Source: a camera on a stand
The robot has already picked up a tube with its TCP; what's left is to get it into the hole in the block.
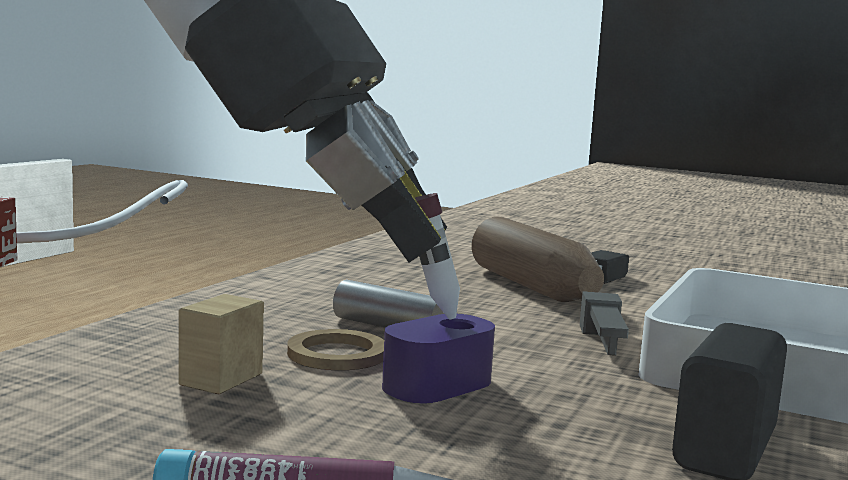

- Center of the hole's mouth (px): (458, 323)
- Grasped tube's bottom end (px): (452, 318)
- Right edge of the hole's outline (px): (474, 324)
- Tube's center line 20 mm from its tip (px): (437, 265)
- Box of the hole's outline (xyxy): [441, 319, 474, 328]
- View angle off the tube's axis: 76°
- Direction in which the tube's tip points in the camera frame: [0.26, 0.95, 0.15]
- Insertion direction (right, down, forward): [-0.06, 0.98, 0.19]
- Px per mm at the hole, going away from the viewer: 0.8
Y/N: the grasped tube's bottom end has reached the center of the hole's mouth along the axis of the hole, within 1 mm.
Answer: Yes
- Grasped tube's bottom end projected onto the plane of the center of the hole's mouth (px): (452, 319)
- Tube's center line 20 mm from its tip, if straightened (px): (455, 264)
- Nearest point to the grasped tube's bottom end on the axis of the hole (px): (458, 322)
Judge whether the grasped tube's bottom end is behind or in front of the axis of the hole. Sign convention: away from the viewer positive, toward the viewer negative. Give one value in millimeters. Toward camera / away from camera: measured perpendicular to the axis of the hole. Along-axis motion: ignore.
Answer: 5.0
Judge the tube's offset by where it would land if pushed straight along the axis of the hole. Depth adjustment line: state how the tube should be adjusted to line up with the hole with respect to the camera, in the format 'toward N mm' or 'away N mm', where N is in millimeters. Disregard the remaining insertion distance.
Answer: toward 5.0 mm
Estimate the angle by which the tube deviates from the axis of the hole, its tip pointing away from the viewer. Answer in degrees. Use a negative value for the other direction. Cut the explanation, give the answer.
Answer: -1
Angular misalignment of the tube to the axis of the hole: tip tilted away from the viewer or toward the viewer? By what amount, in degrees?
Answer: 1° toward
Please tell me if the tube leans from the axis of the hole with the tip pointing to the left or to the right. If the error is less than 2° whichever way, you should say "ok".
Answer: Right
